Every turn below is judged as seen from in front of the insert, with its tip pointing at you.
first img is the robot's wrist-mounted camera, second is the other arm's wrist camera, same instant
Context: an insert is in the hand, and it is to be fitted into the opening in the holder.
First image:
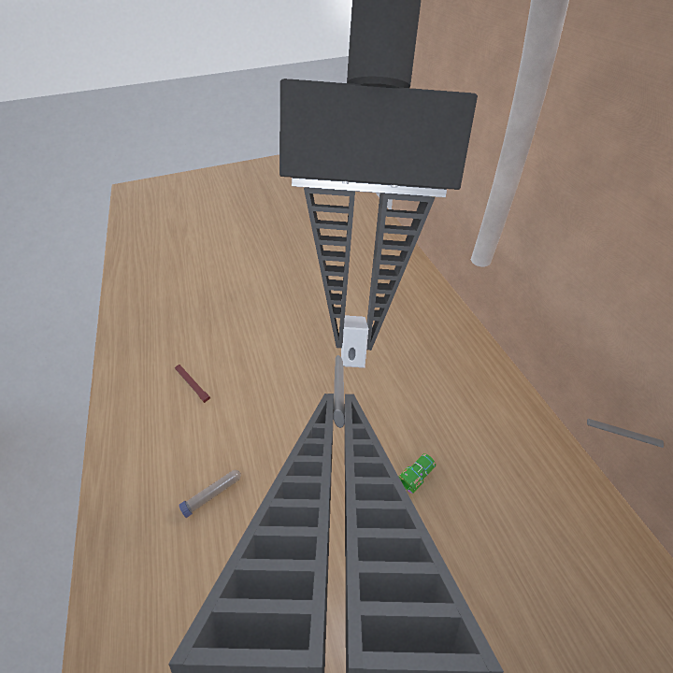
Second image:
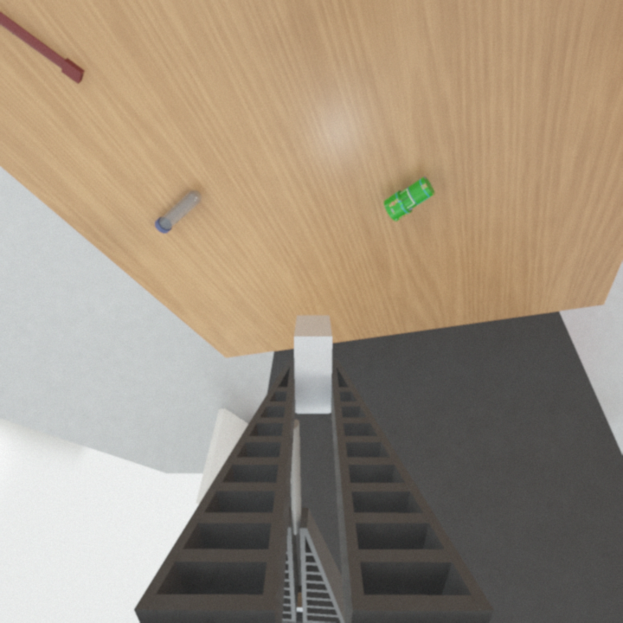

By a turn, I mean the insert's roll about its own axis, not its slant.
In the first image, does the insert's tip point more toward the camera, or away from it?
away
